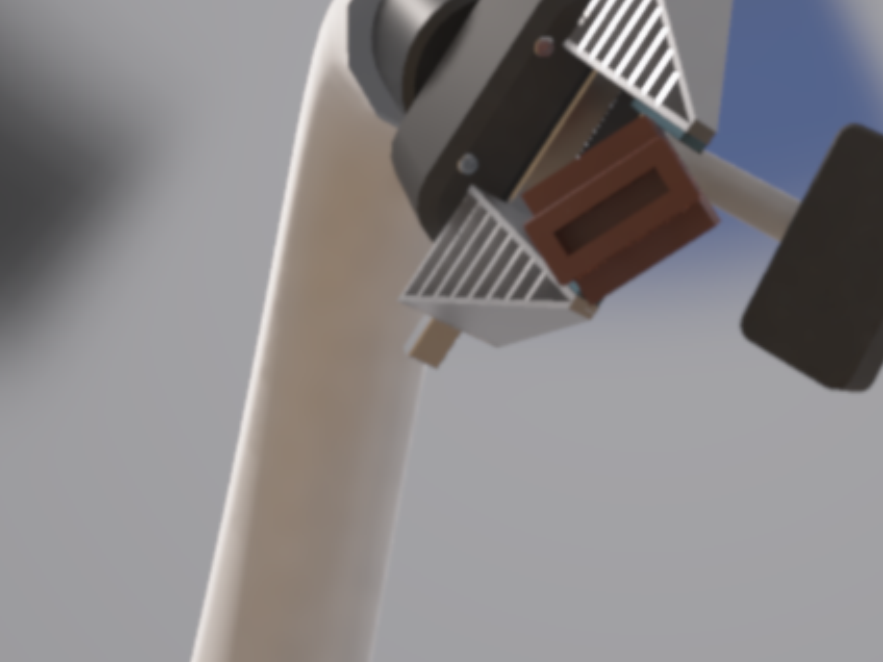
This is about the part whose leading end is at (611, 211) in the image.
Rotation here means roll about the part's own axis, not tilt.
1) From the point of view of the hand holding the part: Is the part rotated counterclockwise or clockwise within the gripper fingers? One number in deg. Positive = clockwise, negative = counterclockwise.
-23.3
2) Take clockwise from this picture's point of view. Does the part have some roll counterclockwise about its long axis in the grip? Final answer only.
no
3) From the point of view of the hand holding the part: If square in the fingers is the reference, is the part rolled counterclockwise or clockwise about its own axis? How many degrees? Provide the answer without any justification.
counterclockwise, 23.3°
